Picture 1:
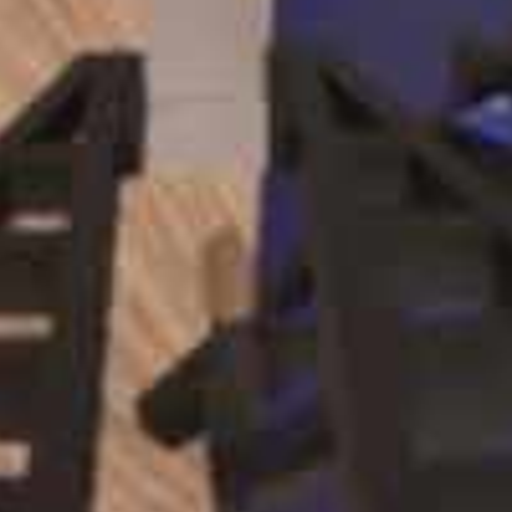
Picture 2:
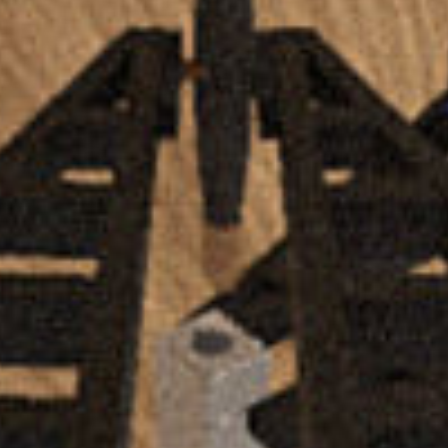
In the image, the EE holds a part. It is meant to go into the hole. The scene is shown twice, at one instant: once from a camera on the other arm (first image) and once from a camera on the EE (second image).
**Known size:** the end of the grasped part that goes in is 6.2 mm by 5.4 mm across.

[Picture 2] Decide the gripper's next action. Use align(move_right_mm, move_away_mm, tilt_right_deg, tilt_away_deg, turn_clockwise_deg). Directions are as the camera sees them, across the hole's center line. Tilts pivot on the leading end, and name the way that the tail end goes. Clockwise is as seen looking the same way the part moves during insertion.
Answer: align(-1.3, 1.4, 0, 0, -9)
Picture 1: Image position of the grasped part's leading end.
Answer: (228, 232)
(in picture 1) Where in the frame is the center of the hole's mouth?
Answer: (208, 150)
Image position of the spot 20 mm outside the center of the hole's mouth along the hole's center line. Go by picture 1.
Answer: (213, 299)
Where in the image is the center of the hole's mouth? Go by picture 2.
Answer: (212, 343)
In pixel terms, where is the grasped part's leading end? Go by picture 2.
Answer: (222, 286)
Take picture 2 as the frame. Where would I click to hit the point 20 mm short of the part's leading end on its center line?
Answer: (223, 152)
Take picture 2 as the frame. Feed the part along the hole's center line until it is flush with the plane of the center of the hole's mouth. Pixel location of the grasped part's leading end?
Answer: (221, 349)
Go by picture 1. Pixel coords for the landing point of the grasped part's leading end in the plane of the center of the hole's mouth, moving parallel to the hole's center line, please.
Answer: (225, 150)
